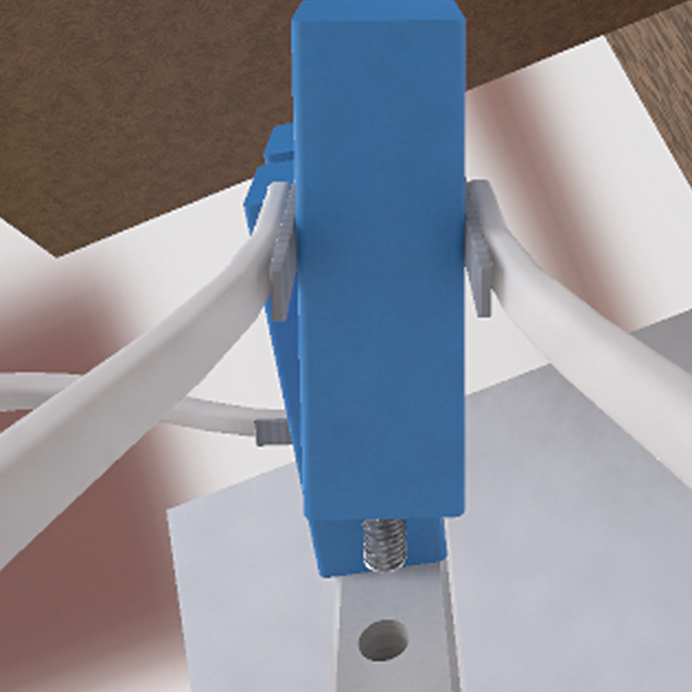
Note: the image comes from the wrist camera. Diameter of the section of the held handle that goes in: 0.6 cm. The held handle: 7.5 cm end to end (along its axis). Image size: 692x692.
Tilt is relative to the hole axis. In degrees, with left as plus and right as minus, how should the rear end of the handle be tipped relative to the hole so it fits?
+9°

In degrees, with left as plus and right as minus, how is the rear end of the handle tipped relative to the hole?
-9°

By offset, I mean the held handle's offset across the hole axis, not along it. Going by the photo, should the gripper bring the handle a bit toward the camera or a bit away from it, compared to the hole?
A bit toward the camera, 2.8 mm.

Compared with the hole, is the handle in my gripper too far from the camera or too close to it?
It's too far from the camera.

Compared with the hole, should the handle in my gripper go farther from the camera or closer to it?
It should go closer to the camera.

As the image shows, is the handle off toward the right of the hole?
Yes

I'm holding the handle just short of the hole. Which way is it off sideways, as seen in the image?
Right.
